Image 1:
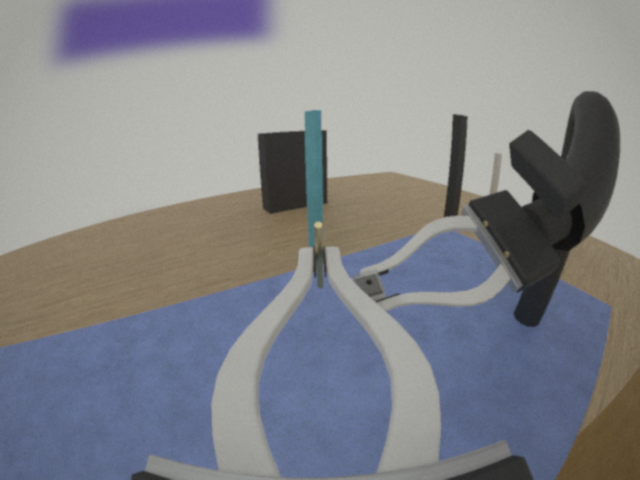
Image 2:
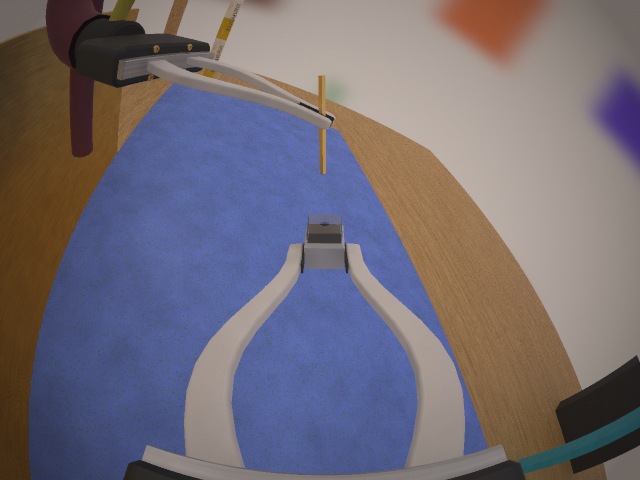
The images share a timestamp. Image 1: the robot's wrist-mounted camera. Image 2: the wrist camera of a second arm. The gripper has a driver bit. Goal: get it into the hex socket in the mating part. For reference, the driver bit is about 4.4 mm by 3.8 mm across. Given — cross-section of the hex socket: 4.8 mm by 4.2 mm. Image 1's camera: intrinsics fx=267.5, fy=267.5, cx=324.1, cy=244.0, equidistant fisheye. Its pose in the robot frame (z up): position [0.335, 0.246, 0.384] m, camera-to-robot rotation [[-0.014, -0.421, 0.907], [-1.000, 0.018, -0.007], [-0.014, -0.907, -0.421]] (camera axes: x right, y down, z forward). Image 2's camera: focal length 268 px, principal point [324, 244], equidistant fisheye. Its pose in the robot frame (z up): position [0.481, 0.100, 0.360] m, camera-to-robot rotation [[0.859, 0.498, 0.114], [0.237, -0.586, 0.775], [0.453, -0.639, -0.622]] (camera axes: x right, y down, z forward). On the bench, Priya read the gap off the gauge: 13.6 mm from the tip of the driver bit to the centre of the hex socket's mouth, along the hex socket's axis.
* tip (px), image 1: [320, 285]
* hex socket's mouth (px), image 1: [369, 281]
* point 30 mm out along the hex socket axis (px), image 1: [375, 258]
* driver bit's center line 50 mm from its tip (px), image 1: [318, 237]
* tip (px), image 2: [322, 173]
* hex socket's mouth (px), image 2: [324, 223]
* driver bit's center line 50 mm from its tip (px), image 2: [321, 91]
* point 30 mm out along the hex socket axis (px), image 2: [324, 169]
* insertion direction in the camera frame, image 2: [0.00, 0.80, 0.60]
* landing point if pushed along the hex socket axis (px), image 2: [323, 193]
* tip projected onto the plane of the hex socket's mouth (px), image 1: [320, 295]

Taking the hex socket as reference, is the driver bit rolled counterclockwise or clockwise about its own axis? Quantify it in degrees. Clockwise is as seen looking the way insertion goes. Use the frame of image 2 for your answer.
Hard to tell from this view: somewhere between 3 degrees clockwise and 37 degrees counterclockwise. A closer look or another angle would help.

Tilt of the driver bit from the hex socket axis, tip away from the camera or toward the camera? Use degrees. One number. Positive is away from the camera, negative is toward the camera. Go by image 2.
0

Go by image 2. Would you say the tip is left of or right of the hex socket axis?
left

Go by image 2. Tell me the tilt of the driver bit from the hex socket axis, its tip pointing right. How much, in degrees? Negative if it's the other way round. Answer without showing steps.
0

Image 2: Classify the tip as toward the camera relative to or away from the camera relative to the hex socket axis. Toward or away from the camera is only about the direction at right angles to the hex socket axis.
away

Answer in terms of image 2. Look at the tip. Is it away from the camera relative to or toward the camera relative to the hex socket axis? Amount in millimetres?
away, 35.6 mm
